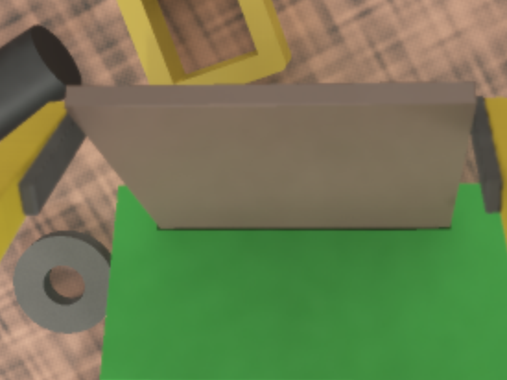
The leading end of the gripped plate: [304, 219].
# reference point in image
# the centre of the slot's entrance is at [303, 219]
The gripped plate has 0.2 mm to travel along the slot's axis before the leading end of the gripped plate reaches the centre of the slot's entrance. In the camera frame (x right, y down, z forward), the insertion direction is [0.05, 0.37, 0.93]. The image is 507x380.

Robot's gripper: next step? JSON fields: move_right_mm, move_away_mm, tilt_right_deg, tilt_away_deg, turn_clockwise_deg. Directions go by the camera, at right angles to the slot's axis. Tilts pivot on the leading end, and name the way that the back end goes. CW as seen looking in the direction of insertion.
{"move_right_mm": -0.2, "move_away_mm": 0.2, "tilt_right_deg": 0, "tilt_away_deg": 0, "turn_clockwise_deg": 0}
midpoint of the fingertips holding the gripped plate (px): [278, 111]
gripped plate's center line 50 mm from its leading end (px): [283, 146]
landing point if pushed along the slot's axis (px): [304, 220]
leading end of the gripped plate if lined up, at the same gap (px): [303, 219]
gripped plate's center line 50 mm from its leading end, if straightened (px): [283, 144]
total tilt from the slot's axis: 0.3 degrees
